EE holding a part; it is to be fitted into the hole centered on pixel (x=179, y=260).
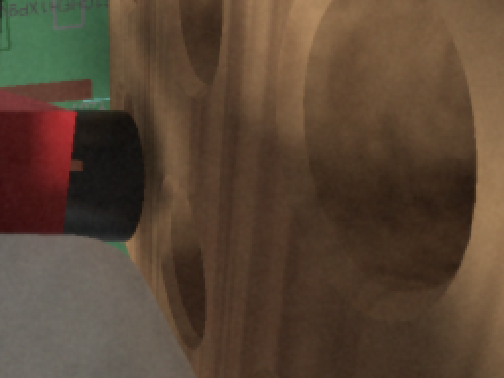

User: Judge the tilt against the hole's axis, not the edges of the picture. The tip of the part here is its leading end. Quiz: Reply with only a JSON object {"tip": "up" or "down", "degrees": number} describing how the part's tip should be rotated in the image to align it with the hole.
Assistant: {"tip": "up", "degrees": 4}

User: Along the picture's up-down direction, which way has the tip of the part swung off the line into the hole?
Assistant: Downward

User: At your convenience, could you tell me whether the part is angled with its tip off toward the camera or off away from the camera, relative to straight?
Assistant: Away

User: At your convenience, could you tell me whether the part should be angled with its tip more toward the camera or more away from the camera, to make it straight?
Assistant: Toward

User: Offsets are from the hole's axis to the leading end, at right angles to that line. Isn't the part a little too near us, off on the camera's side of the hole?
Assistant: No

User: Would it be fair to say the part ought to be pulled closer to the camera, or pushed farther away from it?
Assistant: pulled

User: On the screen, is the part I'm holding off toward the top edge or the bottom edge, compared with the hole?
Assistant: top

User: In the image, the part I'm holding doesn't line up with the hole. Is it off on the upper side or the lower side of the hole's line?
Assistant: upper
